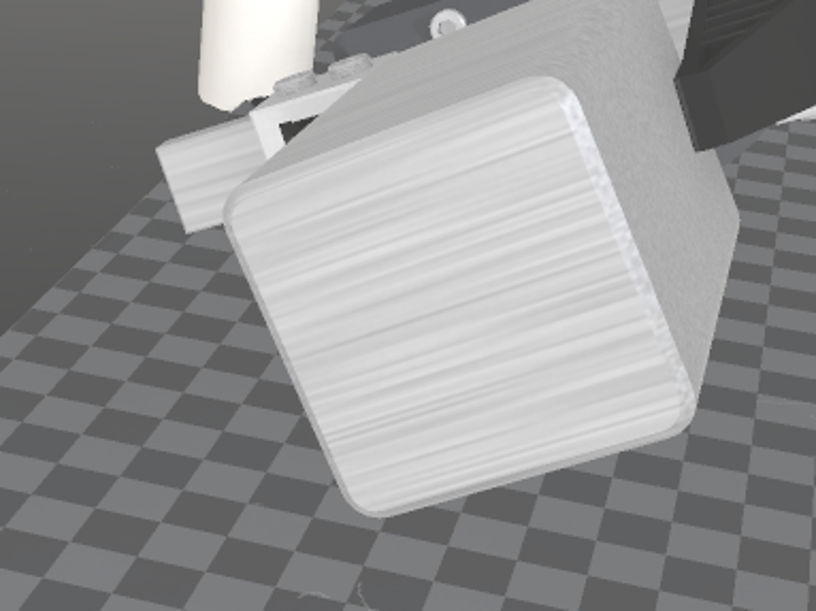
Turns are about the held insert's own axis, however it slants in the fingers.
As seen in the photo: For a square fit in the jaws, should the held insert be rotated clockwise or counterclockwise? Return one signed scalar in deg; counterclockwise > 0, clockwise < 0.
-4.3

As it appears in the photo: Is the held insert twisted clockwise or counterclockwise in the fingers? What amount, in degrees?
4.3 degrees counterclockwise
